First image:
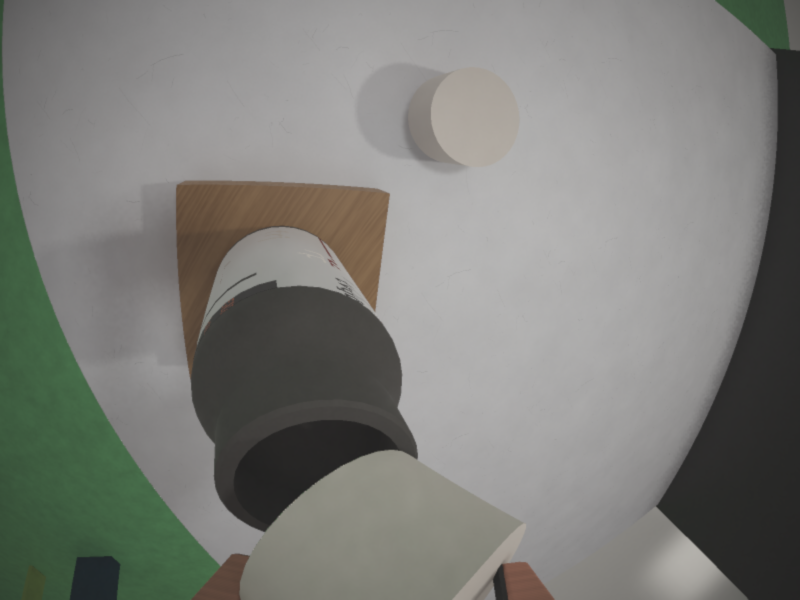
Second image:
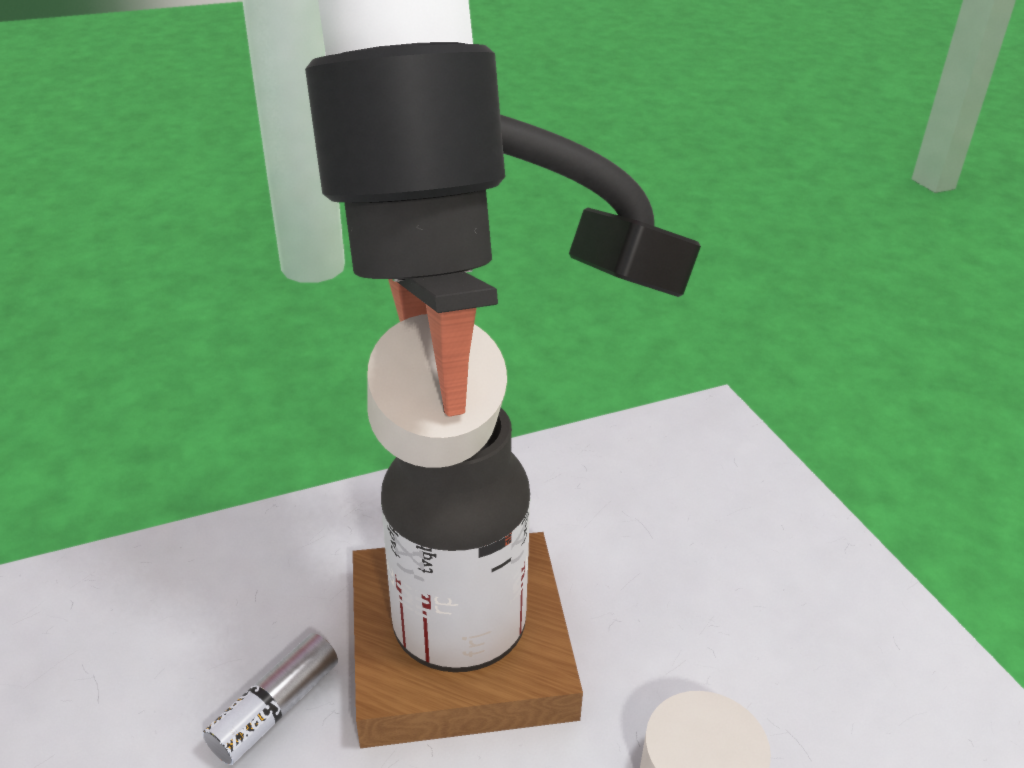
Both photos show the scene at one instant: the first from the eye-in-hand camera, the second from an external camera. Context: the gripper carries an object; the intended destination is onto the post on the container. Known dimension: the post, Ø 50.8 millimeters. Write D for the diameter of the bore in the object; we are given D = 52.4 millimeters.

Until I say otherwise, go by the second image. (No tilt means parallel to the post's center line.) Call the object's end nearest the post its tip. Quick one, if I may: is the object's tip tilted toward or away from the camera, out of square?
Away
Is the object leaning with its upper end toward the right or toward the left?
Its upper end is leaning toward the right.
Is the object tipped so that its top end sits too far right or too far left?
right
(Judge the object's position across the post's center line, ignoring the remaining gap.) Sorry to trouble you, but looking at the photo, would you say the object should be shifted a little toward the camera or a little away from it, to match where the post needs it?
away
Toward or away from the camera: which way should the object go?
Away from the camera
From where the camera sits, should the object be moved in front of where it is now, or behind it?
behind
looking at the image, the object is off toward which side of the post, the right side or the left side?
the left side
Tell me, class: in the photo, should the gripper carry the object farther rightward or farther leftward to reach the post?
It should carry it farther rightward.
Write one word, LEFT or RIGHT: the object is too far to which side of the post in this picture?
LEFT
